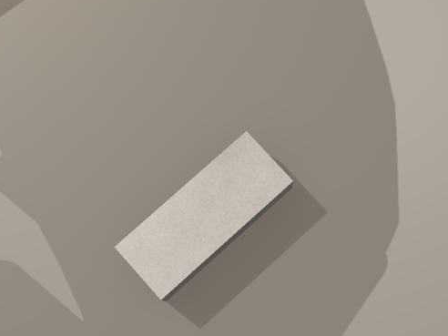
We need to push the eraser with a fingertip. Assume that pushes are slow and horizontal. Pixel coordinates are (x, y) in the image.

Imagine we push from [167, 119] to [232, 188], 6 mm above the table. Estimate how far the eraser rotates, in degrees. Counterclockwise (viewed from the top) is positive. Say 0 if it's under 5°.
-25
